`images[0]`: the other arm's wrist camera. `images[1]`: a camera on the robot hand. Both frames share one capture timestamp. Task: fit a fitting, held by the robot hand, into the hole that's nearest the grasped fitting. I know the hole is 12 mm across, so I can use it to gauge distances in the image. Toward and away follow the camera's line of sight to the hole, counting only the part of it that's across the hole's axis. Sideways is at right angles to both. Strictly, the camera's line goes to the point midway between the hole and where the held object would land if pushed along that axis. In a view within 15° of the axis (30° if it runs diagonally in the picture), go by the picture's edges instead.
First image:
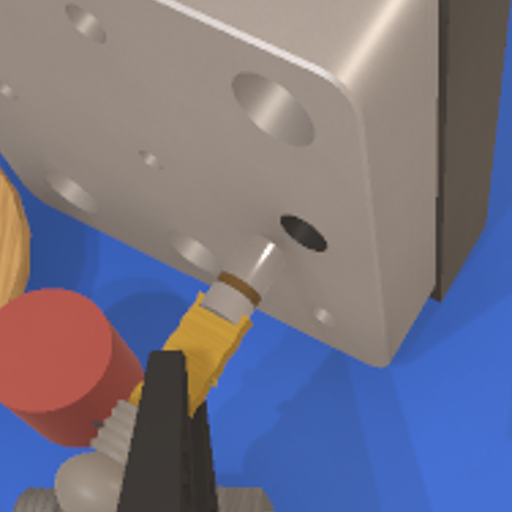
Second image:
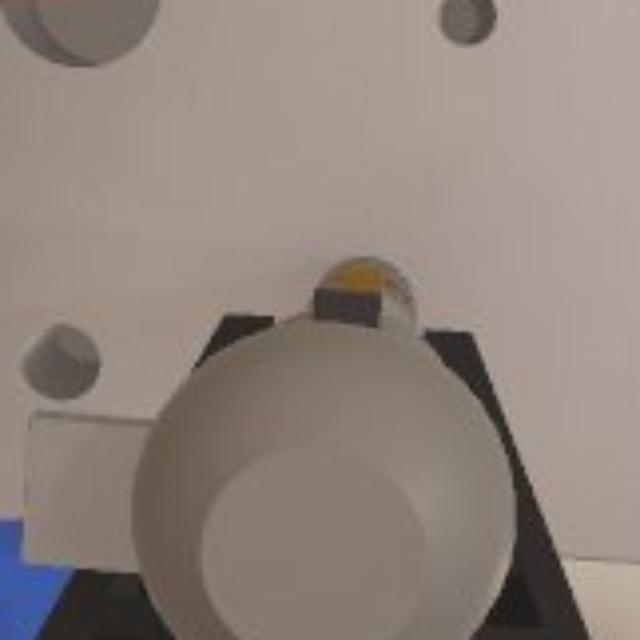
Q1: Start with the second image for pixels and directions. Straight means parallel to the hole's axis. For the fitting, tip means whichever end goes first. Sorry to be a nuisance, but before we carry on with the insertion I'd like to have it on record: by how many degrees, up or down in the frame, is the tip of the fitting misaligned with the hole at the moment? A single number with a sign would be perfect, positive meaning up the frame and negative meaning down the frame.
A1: -2°
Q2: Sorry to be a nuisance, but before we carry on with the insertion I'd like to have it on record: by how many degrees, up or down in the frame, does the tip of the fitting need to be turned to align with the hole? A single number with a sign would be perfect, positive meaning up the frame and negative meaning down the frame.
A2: +2°
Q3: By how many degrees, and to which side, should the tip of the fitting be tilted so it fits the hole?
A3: 3° to the left
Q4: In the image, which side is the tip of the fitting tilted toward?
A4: Right
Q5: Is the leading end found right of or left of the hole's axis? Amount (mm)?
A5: left, 7.6 mm
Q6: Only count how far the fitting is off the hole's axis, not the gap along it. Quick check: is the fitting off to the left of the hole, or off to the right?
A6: It's off to the left.
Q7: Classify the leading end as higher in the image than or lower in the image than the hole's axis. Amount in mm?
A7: higher, 9.9 mm
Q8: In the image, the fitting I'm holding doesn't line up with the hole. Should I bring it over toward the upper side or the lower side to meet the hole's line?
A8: lower
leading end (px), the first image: (266, 247)
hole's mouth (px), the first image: (303, 233)
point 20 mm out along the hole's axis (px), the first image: (256, 306)
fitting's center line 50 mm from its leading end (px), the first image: (145, 430)
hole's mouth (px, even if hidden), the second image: (433, 389)
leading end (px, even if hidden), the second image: (364, 306)
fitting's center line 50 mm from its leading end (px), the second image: (338, 434)
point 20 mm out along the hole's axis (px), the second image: (449, 446)
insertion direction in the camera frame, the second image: [-0.02, -0.14, 0.99]
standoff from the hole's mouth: 3.1 mm
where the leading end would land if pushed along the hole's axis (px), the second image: (363, 300)
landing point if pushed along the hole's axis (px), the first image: (273, 236)
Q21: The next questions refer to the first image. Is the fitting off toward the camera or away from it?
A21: away
